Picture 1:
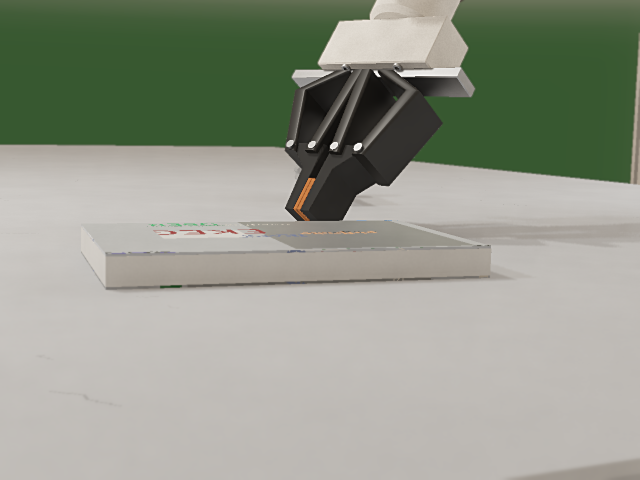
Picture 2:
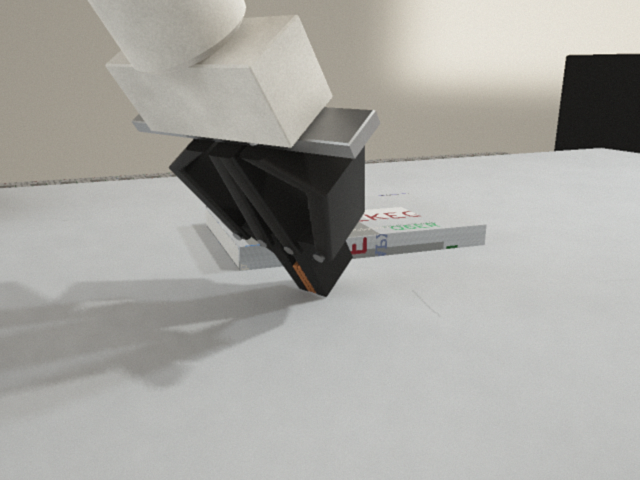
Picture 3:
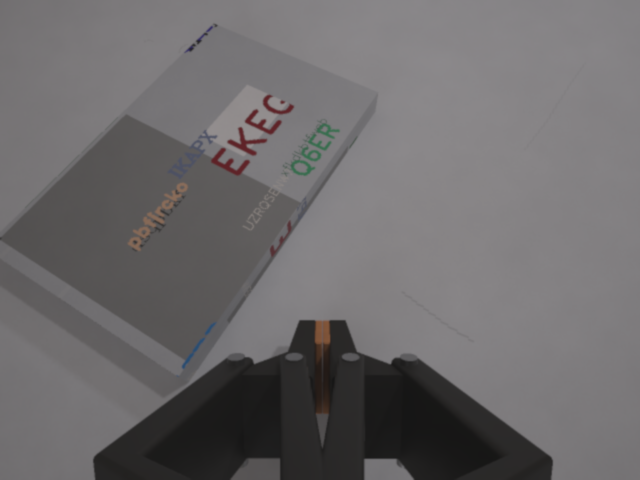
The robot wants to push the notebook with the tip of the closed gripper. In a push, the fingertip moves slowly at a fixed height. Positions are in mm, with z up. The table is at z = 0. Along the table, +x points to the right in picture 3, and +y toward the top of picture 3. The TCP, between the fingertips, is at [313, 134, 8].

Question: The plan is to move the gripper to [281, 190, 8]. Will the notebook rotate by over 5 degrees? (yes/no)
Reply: no
